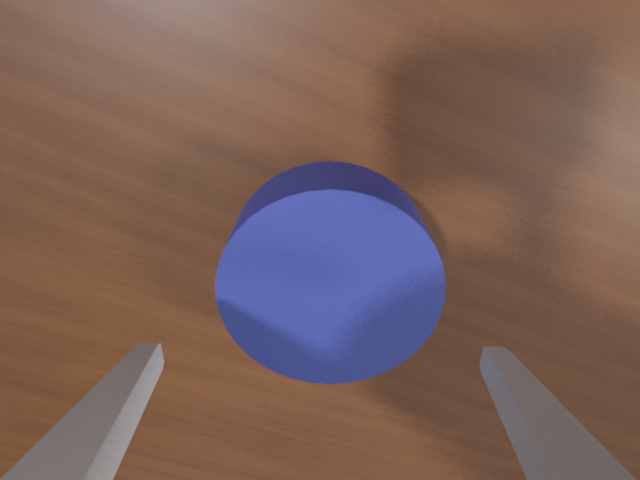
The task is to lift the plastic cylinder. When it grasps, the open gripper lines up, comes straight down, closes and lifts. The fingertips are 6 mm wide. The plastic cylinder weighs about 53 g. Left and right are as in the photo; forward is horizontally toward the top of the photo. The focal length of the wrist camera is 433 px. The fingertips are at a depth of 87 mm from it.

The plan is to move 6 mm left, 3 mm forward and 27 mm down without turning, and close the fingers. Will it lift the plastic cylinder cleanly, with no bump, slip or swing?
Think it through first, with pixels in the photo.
Open fingertips: (174, 272) and (426, 275)
Their height above the table: 19 mm
Way in: a finger hits the plastic cylinder at (430, 273).
Answer: No.
